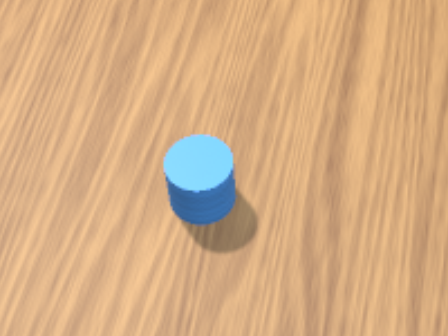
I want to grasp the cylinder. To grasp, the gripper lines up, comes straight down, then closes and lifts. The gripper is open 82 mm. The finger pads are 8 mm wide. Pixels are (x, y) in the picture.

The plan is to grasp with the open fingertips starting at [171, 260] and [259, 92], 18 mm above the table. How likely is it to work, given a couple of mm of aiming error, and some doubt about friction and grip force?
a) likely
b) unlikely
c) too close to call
a
